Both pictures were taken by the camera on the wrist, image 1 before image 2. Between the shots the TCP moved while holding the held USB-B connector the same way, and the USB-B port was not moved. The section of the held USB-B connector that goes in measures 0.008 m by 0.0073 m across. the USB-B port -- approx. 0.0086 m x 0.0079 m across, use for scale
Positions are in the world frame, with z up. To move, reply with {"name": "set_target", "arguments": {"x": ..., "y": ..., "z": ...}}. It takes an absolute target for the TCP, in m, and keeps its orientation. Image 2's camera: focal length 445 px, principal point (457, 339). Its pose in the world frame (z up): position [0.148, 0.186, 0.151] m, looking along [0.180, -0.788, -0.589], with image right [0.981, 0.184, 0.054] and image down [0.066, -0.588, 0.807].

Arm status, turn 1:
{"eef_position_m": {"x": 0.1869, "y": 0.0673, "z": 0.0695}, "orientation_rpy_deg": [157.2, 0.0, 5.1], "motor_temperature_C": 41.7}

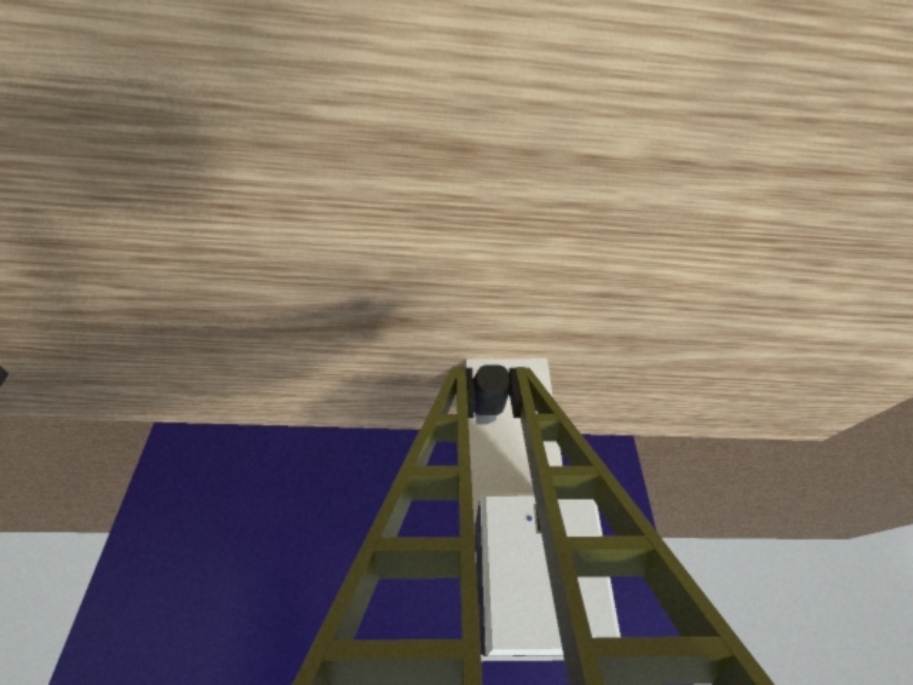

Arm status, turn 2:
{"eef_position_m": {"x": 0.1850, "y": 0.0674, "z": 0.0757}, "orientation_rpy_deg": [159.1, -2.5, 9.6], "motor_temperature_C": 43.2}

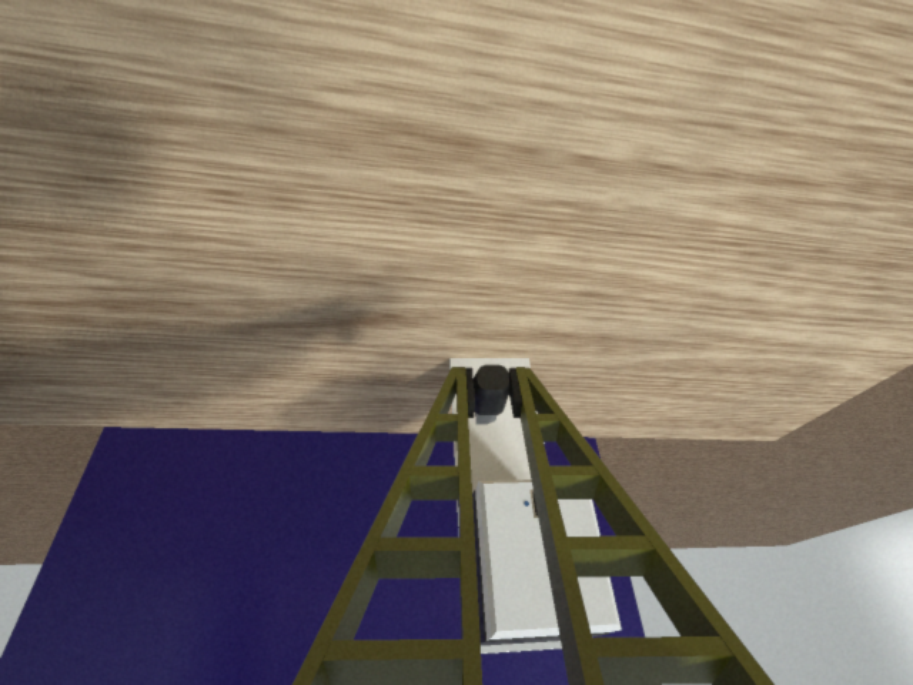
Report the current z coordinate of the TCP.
0.0757 m
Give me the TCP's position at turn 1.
{"x": 0.1869, "y": 0.0673, "z": 0.0695}
